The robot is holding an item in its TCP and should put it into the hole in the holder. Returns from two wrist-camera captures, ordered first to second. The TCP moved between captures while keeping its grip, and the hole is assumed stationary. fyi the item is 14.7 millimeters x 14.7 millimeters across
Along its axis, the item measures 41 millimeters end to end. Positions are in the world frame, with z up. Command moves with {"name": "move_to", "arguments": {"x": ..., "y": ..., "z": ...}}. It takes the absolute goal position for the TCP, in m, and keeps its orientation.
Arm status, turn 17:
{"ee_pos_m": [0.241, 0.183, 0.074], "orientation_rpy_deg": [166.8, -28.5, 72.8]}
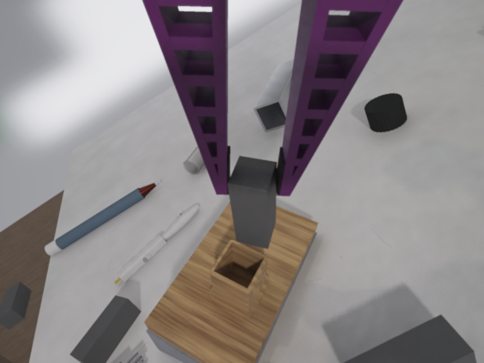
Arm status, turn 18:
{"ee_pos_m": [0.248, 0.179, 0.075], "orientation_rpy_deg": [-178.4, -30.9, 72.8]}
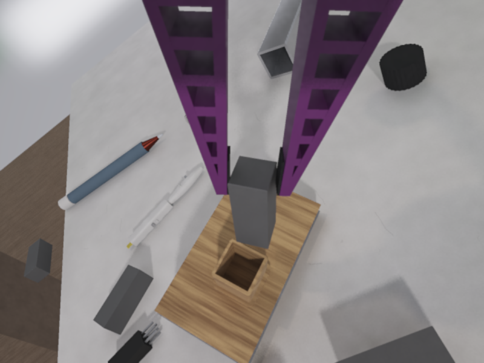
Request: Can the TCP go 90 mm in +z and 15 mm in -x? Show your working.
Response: Now at [0.248, 0.179, 0.075]
Move by [-0.015, 0.000, 0.090]
x: 0.248 - 0.015 = 0.233
y: 0.179 + 0.000 = 0.179
z: 0.075 + 0.090 = 0.165
Answer: {"name": "move_to", "arguments": {"x": 0.233, "y": 0.179, "z": 0.165}}
